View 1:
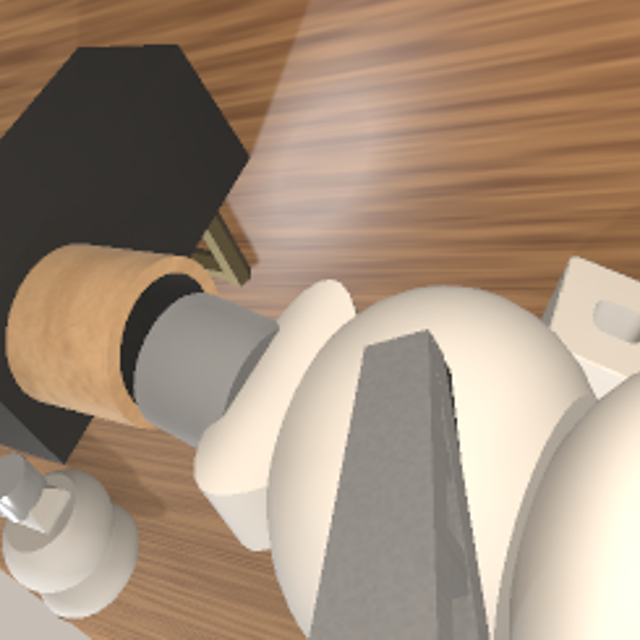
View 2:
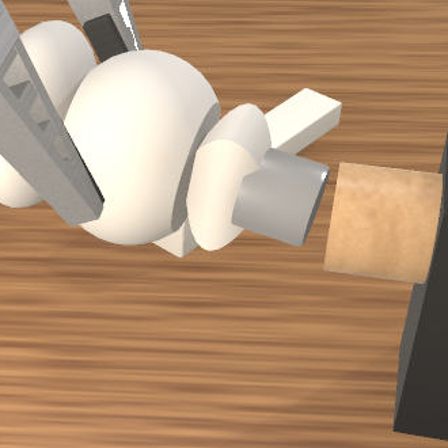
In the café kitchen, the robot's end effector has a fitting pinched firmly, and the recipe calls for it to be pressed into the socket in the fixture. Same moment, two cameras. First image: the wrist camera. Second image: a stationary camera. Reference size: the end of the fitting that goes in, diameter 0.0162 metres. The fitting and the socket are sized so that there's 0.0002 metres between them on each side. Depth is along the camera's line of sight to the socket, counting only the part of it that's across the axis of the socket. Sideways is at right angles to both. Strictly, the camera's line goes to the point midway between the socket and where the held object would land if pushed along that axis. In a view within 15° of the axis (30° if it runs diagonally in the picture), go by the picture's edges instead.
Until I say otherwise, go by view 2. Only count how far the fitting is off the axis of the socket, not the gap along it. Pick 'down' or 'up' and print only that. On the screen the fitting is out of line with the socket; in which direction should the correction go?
down
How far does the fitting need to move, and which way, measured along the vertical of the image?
1.3 mm toward the bottom
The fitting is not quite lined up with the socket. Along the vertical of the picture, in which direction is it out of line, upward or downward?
Upward
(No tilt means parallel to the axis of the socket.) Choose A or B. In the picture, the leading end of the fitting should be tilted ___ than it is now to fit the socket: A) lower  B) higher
B
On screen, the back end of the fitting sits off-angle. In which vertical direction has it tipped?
Up
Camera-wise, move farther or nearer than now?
Farther
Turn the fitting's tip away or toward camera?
away
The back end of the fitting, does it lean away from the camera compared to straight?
Yes
